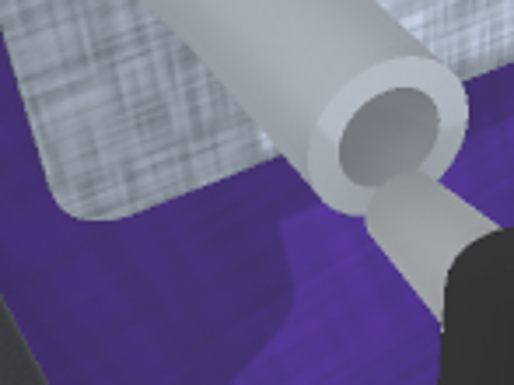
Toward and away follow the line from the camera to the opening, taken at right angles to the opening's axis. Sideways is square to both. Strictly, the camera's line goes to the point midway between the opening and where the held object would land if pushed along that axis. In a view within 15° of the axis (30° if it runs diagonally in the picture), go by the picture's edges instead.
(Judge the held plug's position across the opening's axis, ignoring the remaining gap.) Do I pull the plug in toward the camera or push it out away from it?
Pull it in toward the camera, 8.0 mm.
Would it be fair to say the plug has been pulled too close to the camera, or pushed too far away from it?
pushed
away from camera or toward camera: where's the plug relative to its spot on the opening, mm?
away from camera, 8.0 mm
